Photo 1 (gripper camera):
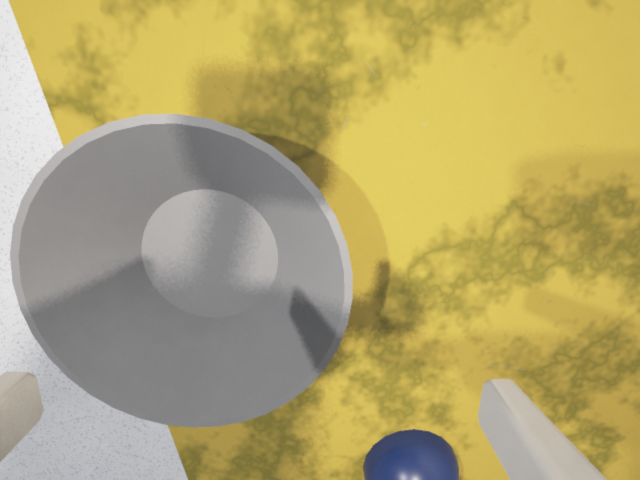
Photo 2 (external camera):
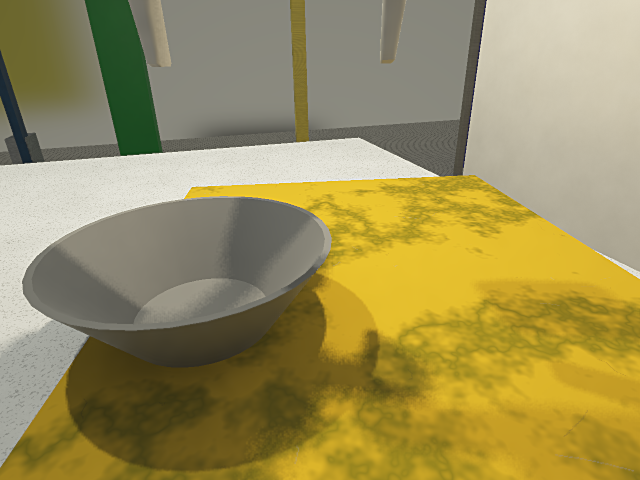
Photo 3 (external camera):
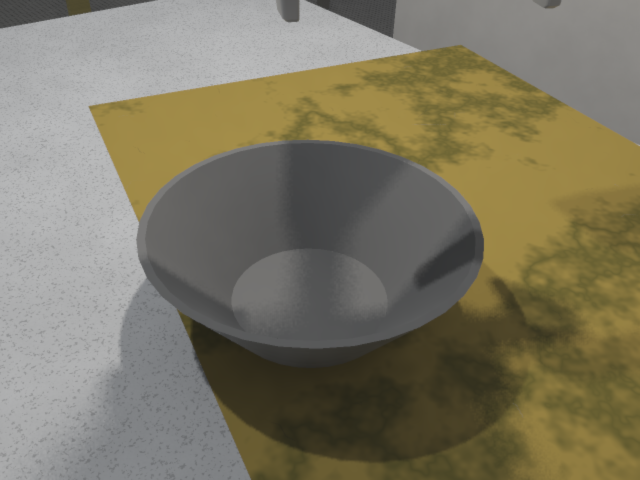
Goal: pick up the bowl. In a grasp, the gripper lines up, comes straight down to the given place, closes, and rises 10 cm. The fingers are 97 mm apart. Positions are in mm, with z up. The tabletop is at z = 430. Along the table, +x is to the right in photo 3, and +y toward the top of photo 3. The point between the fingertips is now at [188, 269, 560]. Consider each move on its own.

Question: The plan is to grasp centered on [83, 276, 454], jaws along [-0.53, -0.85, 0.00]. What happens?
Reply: A finger catches its edge, and pushes it aside.

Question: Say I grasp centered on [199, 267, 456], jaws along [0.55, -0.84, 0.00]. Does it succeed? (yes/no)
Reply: no
